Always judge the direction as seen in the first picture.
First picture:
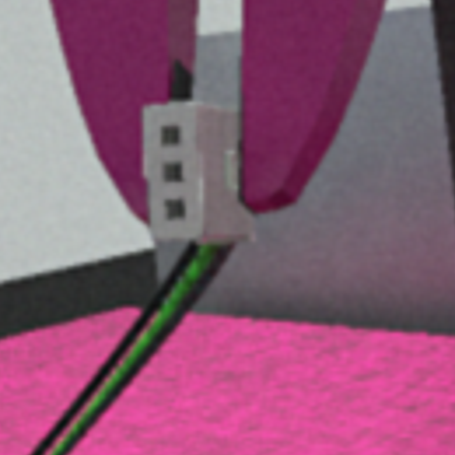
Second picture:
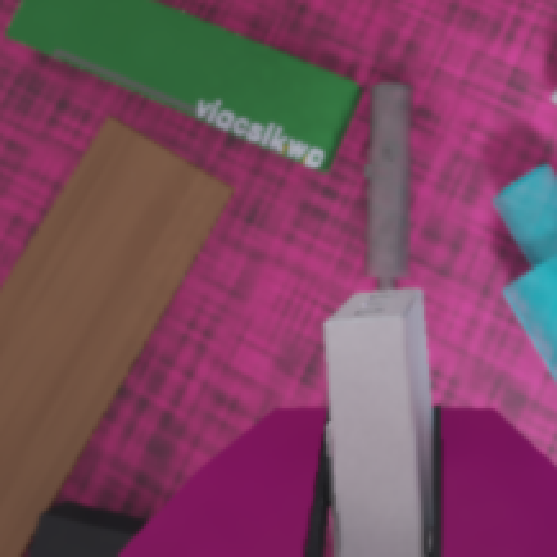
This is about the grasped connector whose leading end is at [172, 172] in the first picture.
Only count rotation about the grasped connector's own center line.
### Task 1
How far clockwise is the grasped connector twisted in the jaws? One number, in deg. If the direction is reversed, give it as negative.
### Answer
+5
